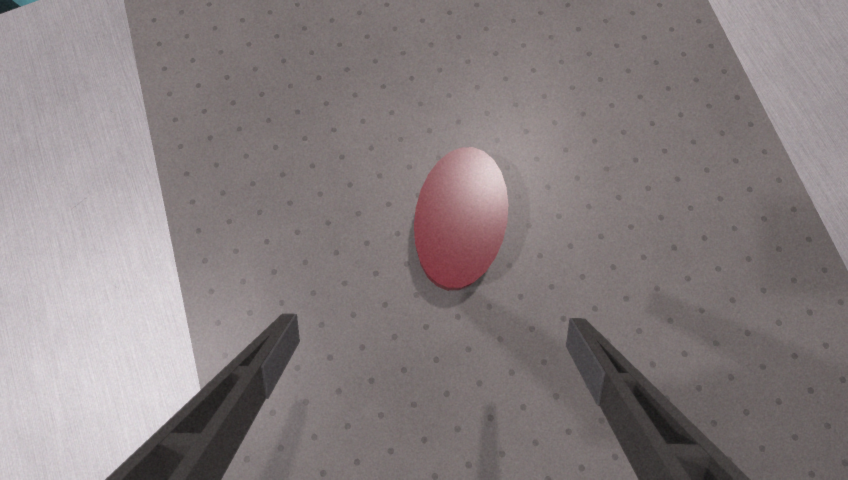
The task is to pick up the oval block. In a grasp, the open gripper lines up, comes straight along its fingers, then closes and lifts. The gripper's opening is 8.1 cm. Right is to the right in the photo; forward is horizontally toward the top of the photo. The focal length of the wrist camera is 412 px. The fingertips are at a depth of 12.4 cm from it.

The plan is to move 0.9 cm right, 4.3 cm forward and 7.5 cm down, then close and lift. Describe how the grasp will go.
It's held firmly, and lifts cleanly.

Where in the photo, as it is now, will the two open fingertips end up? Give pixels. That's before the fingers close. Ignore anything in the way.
(369, 236) and (532, 238)
